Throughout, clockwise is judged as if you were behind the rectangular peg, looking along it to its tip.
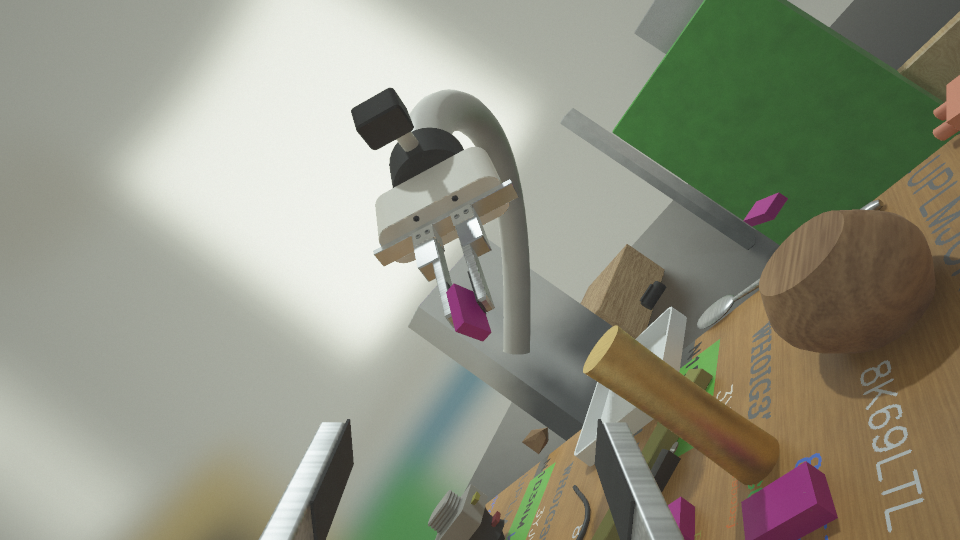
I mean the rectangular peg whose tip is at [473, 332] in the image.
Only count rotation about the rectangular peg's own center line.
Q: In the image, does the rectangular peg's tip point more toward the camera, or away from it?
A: toward

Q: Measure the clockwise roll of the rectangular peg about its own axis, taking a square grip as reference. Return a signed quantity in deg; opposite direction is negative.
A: +28
